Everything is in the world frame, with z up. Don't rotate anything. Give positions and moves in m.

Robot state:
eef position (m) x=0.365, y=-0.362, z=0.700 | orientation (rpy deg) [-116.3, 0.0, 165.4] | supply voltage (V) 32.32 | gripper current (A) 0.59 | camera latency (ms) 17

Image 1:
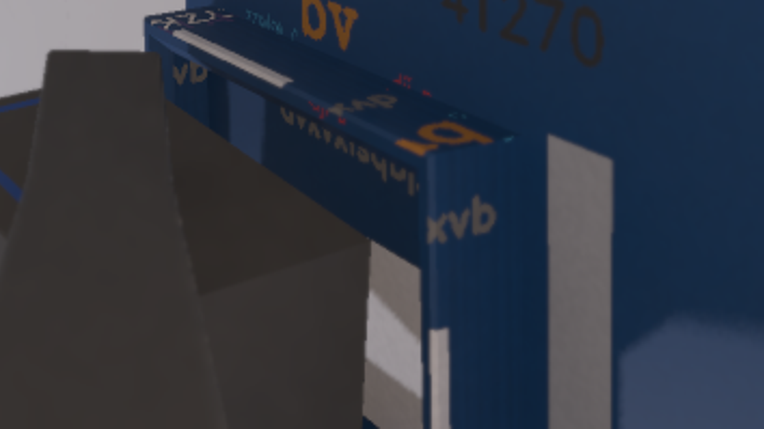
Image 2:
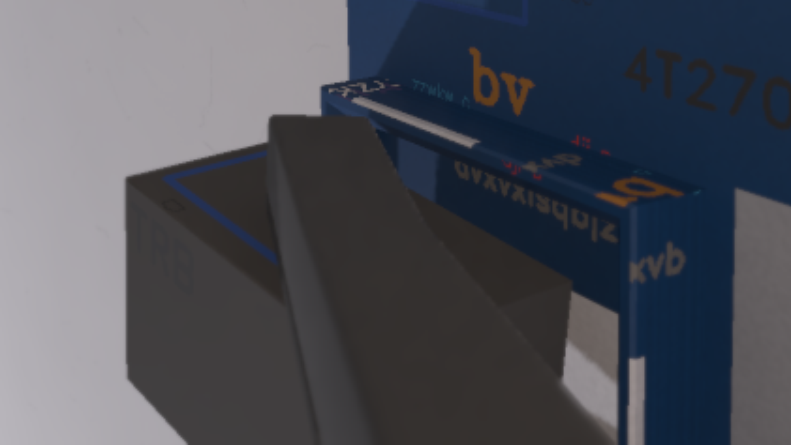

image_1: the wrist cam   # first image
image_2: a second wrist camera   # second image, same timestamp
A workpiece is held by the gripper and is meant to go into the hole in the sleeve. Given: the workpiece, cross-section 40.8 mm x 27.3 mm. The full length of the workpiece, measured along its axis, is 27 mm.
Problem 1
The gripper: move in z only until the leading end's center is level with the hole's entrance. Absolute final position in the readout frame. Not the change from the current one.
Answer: x=0.365, y=-0.362, z=0.697

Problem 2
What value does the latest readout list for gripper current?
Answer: 0.59 A

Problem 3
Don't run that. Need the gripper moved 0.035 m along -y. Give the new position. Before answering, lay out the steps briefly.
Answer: Now at x=0.365, y=-0.362, z=0.700
Move by x=0.000, y=-0.035, z=0.000
x: 0.365 + 0.000 = 0.365
y: -0.362 - 0.035 = -0.397
z: 0.700 + 0.000 = 0.700
Final answer: x=0.365, y=-0.397, z=0.700
